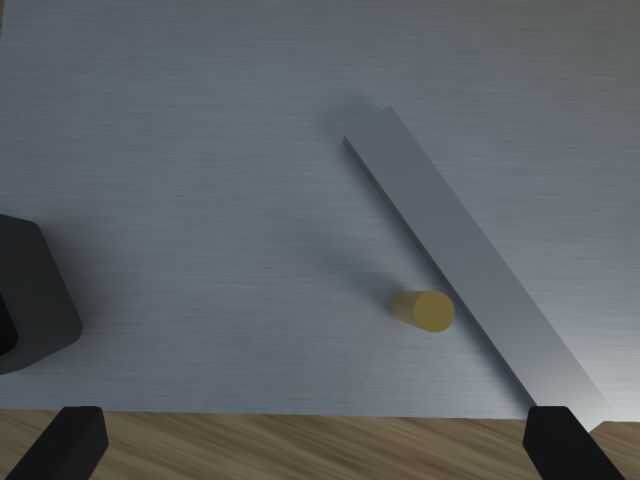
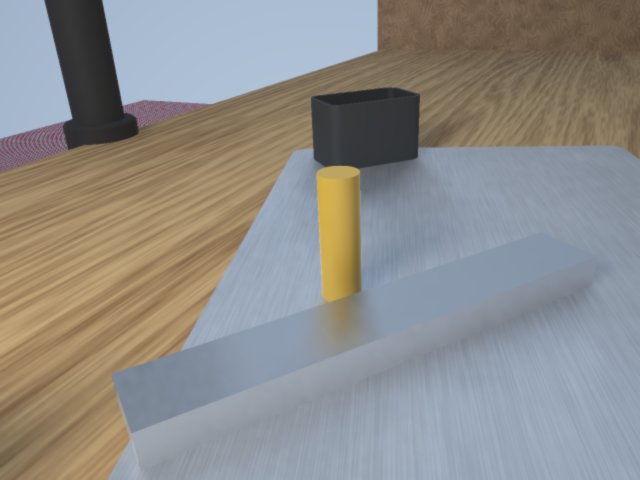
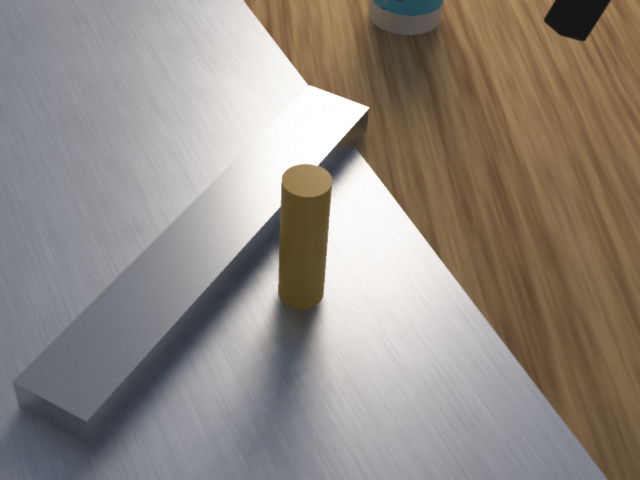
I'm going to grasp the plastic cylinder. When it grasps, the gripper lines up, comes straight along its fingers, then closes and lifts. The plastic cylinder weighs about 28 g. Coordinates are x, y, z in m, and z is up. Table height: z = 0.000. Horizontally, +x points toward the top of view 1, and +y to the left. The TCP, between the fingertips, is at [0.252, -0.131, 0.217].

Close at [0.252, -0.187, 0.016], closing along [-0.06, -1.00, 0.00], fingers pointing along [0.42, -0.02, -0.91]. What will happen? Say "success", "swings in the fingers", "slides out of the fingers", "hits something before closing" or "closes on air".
closes on air
